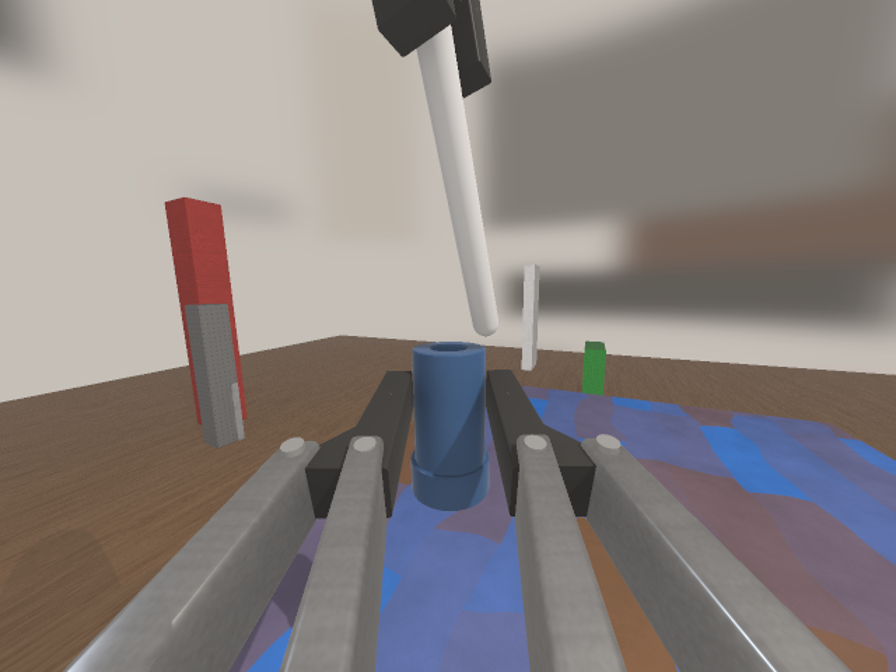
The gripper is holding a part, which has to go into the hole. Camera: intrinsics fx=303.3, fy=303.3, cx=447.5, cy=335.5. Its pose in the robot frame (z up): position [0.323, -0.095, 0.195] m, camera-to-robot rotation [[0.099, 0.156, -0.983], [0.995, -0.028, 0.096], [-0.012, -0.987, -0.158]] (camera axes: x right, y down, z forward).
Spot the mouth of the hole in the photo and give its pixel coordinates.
(449, 347)
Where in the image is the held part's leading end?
(487, 334)
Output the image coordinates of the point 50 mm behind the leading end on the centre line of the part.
(457, 172)
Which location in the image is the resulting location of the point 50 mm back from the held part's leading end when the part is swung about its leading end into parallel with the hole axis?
(488, 178)
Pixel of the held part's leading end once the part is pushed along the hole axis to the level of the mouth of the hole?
(487, 347)
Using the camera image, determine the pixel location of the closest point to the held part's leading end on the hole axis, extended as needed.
(448, 334)
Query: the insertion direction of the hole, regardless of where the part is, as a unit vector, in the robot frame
[0.01, 0.00, -1.00]
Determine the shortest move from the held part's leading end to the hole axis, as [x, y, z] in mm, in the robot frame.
[-2.3, -13.1, 0.0]
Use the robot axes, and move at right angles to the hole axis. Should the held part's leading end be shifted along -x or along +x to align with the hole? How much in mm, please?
Can't tell exactly from this view: somewhere between 8 mm -x and 3 mm +x. I'd look again from closer, or from another side.
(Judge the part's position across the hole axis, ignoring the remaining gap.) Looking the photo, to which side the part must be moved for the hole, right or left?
Left
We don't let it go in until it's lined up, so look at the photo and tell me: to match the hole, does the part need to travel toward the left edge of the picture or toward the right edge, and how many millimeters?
Toward the left edge, 13 mm
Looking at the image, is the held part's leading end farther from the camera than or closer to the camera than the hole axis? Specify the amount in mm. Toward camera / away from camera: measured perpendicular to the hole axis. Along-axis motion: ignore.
Hard to tell from this view: somewhere between 7 mm closer and 4 mm farther. I'd look again from closer, or from another side.
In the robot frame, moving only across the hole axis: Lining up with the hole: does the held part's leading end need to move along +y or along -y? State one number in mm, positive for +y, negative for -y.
-13
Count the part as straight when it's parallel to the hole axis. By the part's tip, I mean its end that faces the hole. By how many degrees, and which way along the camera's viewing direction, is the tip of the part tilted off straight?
19° away from the camera
